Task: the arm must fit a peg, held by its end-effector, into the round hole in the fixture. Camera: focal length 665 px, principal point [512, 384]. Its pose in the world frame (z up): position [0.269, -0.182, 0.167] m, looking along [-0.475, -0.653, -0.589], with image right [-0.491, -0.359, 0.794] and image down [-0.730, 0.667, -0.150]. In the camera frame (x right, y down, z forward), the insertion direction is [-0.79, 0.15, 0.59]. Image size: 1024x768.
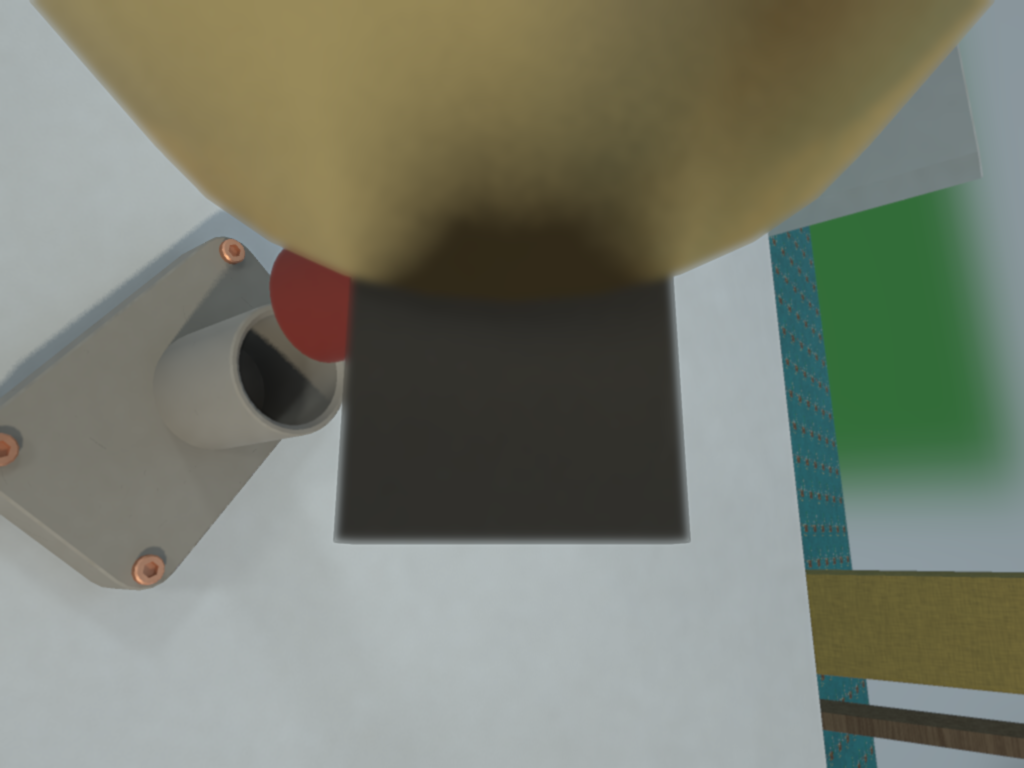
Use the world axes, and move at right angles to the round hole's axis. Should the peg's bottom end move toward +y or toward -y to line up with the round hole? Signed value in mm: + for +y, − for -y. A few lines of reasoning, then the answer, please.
Move toward the bottom of the picture ≈ 11.3 mm, along [-0.91, 0.42, 0.00]
Move away from the viewer ≈ 2.3 mm, along [-0.42, -0.91, 0.00]
y: 11.3 × 0.42 + 2.3 × -0.91 = 2.7 mm
Answer: 2.7
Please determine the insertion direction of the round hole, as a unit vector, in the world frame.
[0.00, 0.00, -1.00]
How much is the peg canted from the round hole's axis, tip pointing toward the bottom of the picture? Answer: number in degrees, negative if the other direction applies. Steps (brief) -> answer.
Tip at [314, 303]
10 mm back along its center line: [351, 292]
If it were straight, that would be at [347, 291]
The difference has a component of 2.0 px toward the bottom of the picture
At about 5.44 px/mm, that's 2.0 / 5.44 = 0.4 mm
Its rear end leans asin(0.4 / 10) = 2° that way, so its tip points toward the top of the picture
Answer: -2
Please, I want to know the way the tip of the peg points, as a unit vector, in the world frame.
[0.07, 0.06, -1.00]
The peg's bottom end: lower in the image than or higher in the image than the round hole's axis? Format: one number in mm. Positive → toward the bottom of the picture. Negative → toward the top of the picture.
-11.3
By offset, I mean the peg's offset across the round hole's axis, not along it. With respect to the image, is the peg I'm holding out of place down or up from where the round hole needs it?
up
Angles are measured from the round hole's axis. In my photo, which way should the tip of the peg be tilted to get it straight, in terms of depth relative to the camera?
Away from the camera
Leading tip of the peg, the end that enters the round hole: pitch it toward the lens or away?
Away
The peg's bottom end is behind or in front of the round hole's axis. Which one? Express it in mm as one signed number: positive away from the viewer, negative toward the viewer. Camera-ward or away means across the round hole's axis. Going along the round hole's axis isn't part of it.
-2.3
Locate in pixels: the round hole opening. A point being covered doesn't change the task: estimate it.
[294, 368]
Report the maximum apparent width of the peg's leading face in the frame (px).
105
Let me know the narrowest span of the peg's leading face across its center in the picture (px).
76
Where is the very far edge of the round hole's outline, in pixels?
[336, 353]
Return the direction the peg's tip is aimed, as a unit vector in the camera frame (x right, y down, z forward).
[-0.84, 0.14, 0.52]
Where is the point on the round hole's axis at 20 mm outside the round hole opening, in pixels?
[354, 351]
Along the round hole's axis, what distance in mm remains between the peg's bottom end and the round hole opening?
16.3 mm
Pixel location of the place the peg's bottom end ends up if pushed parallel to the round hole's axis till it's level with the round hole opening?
[266, 320]
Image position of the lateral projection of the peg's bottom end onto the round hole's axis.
[342, 355]
